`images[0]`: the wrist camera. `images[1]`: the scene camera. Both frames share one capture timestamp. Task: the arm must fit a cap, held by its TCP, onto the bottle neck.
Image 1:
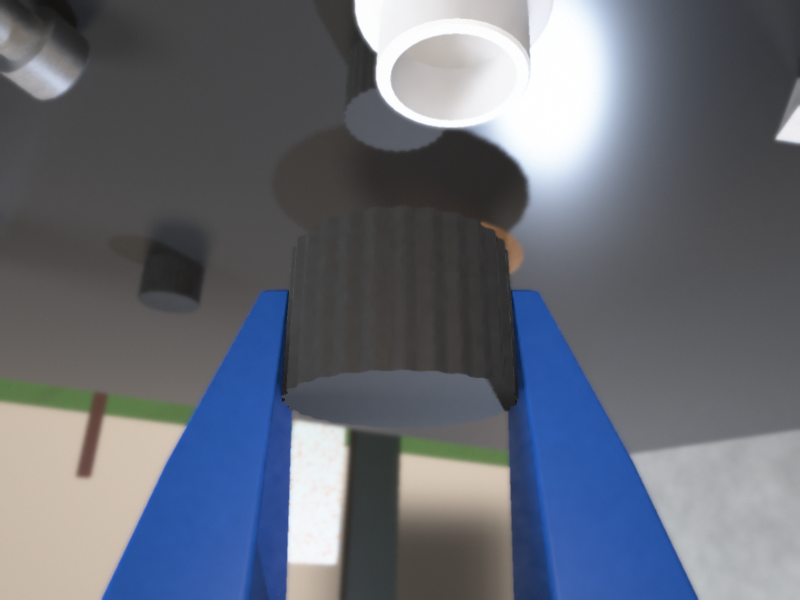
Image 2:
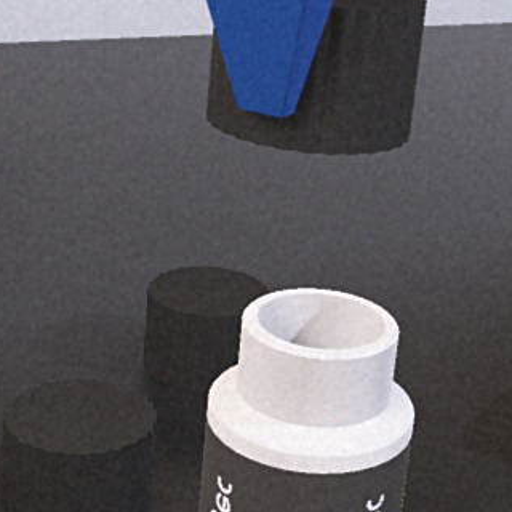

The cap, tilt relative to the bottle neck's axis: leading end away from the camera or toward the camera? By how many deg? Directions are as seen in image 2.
toward, 2.1 degrees
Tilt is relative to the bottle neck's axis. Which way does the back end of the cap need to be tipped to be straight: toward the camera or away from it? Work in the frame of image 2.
The back end needs to be tipped toward the camera.
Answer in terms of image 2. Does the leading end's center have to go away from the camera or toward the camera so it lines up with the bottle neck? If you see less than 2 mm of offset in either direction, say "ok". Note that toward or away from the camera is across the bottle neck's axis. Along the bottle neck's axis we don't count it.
away
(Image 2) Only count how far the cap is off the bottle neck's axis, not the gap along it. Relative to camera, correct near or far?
Far
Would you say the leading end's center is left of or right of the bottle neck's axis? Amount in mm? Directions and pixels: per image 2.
left, 5.8 mm
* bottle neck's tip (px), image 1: (453, 80)
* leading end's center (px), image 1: (400, 261)
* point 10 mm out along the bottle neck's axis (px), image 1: (452, 126)
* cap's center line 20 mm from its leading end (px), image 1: (400, 385)
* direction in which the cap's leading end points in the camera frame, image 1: [0.00, -0.92, 0.39]
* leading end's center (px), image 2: (308, 125)
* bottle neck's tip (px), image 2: (321, 320)
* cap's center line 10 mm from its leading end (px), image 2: (314, 66)
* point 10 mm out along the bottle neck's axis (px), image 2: (327, 269)
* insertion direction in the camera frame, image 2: [-0.12, 0.94, 0.32]
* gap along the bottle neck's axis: 38.0 mm
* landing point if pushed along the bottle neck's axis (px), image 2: (287, 333)
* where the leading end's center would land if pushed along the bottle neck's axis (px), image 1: (407, 69)
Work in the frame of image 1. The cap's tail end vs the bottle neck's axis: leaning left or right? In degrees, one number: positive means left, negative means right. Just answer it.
-1.9
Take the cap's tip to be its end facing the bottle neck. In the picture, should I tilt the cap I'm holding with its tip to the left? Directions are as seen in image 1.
No
